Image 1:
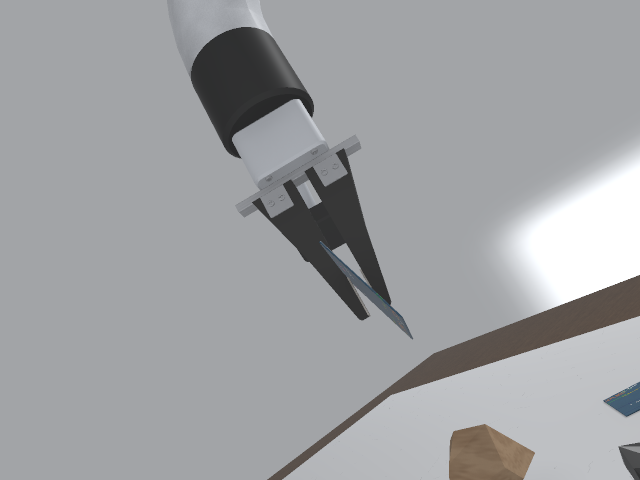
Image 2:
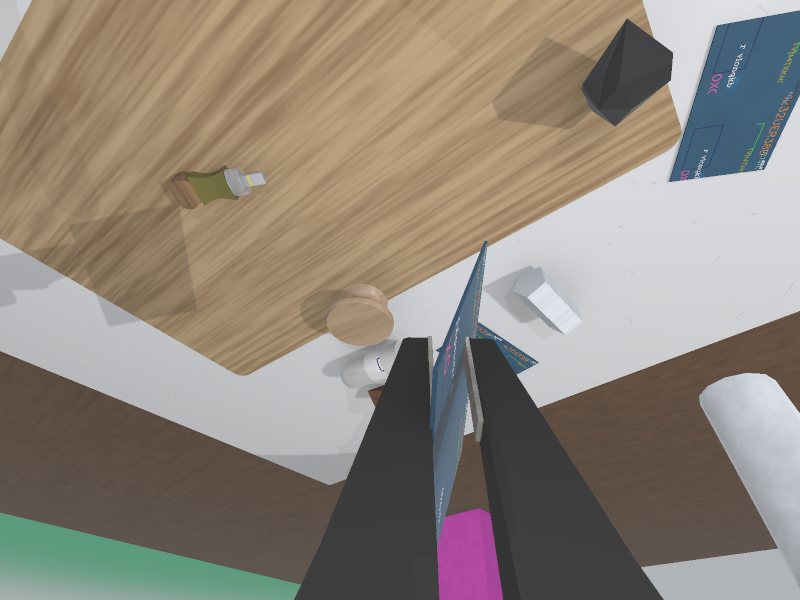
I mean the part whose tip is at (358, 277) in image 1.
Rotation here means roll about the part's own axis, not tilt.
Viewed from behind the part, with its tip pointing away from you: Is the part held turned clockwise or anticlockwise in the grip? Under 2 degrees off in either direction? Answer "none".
Clockwise
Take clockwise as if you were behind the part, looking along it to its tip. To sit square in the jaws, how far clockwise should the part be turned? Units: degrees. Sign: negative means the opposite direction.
-17
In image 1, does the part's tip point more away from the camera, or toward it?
Toward
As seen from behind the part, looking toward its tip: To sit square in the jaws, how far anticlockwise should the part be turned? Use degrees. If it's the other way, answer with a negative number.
17
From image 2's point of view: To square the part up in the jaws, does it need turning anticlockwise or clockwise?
Anticlockwise
